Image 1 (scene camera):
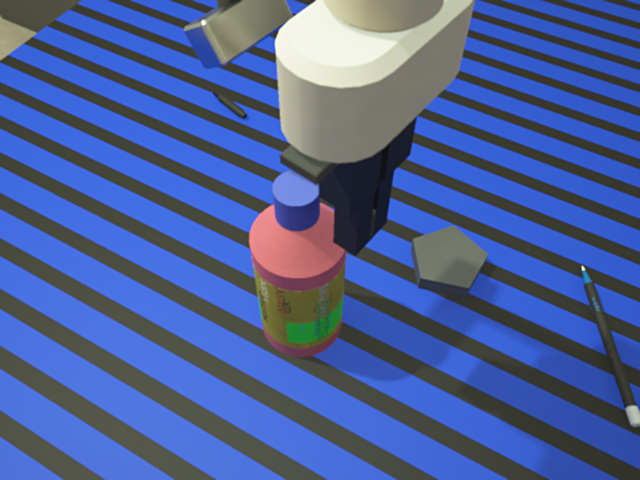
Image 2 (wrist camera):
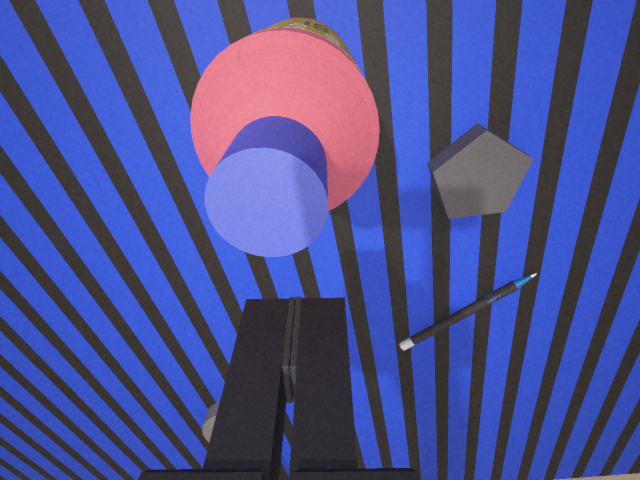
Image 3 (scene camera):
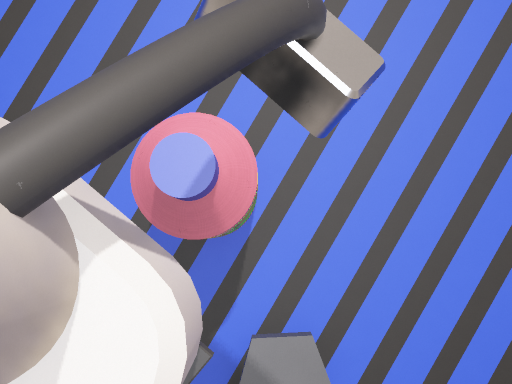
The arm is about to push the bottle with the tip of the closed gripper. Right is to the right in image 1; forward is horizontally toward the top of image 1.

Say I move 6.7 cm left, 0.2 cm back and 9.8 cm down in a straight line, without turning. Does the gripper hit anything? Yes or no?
Yes
